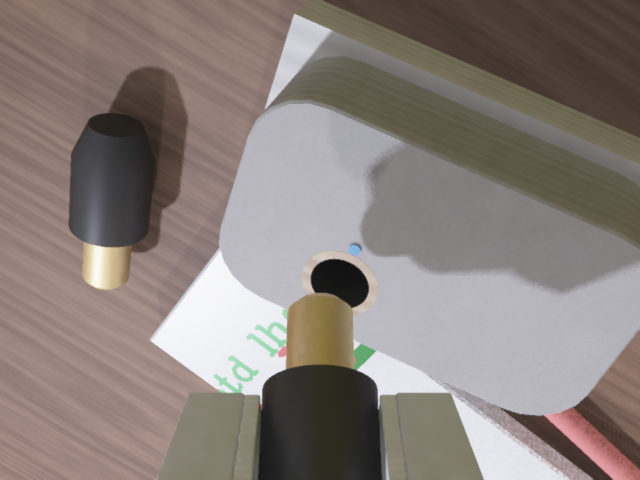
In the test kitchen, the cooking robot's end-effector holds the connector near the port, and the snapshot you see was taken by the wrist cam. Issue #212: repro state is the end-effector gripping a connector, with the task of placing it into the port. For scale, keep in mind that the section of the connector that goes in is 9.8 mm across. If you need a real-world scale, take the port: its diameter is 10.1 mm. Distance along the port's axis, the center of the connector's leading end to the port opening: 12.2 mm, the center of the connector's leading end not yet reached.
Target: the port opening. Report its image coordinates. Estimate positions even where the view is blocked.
(339, 284)
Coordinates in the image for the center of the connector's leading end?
(320, 304)
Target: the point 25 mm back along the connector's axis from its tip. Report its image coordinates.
(320, 467)
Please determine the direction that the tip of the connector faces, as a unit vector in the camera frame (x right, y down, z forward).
[0.00, -0.81, 0.59]
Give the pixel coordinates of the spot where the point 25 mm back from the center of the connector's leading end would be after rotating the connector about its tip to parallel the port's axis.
(263, 422)
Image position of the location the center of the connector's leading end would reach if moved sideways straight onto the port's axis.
(318, 329)
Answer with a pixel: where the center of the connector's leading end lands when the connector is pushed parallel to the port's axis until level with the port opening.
(341, 260)
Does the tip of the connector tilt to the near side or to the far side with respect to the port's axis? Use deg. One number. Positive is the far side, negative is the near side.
-16
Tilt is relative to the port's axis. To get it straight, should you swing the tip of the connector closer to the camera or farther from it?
farther
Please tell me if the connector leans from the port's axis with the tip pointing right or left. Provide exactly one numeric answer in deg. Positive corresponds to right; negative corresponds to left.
-22
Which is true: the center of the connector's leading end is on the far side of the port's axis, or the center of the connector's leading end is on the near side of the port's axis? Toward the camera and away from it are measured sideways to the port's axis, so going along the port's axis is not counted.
near side
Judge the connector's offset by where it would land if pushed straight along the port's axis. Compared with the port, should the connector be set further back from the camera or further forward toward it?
Further back
